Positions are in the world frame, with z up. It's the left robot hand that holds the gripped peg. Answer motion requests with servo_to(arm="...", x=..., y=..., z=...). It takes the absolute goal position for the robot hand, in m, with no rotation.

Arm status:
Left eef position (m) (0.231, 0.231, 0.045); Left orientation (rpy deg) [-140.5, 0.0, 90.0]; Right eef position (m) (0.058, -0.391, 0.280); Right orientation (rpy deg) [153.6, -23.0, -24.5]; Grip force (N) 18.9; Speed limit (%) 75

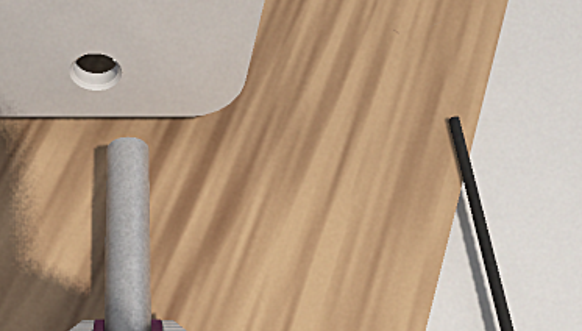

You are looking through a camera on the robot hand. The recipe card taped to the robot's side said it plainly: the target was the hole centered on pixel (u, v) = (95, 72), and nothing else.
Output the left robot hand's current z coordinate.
0.045
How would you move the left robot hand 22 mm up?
servo_to(arm="left", x=0.231, y=0.231, z=0.067)
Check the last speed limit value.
75%
